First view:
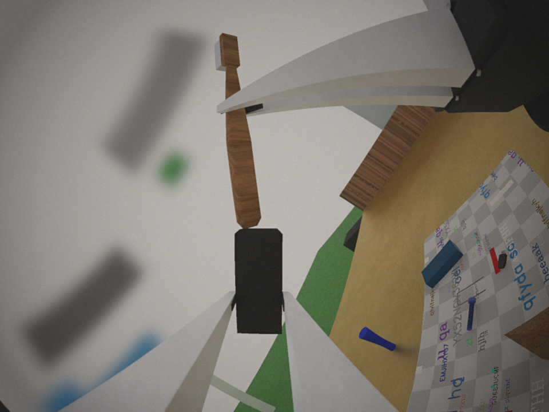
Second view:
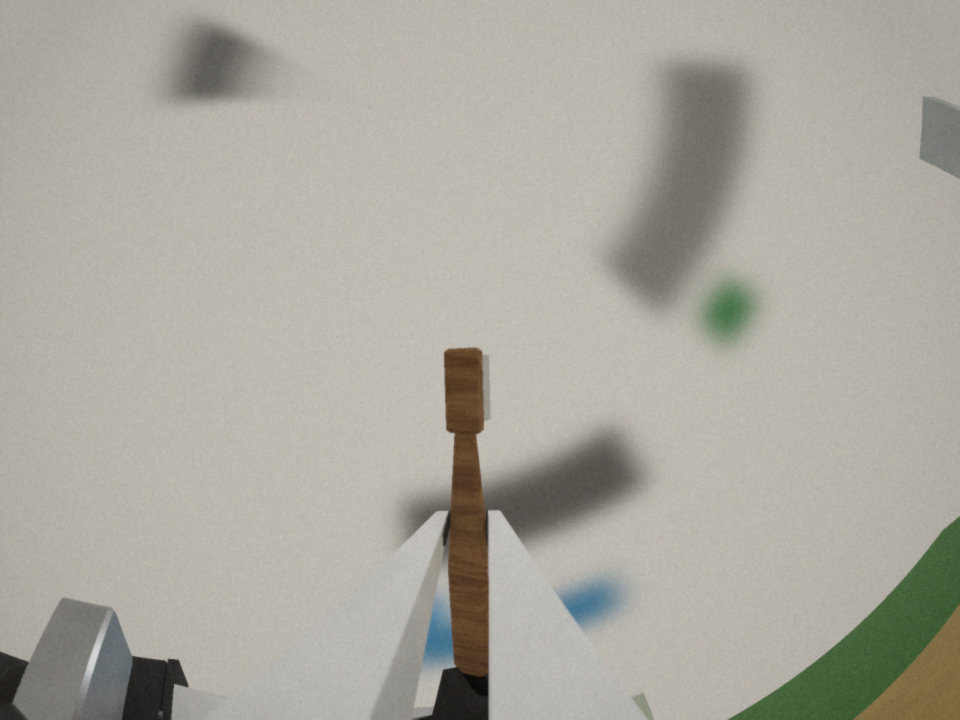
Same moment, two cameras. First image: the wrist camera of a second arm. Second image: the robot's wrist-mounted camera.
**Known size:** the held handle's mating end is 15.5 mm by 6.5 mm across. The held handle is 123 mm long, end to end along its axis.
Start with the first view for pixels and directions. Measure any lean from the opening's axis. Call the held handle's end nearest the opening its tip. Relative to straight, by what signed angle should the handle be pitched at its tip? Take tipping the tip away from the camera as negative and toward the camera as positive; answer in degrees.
+9°
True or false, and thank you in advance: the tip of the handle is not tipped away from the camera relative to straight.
False
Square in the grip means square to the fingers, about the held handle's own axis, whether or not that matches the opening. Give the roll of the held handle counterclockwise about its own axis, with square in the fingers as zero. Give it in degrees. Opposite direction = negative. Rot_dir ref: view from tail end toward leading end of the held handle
-20
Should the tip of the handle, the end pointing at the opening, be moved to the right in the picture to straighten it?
No
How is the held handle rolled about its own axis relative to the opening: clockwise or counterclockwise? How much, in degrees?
39 degrees counterclockwise
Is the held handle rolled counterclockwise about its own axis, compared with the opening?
yes
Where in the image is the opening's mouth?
[258, 229]
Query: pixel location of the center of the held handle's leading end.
[250, 226]
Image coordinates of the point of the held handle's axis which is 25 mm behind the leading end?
[244, 182]
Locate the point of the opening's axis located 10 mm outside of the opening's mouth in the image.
[258, 211]
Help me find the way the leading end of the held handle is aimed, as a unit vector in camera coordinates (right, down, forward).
[0.13, 0.98, 0.12]
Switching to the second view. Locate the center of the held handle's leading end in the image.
[473, 671]
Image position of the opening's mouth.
[477, 681]
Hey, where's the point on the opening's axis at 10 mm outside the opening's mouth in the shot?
[483, 665]
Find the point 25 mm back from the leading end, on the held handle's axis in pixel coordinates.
[471, 625]
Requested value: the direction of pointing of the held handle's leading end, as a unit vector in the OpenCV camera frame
[0.03, 1.00, 0.00]
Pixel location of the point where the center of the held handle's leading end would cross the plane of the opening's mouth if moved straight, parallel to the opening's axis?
[473, 673]
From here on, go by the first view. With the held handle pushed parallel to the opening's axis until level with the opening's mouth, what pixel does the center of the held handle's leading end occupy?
[250, 228]
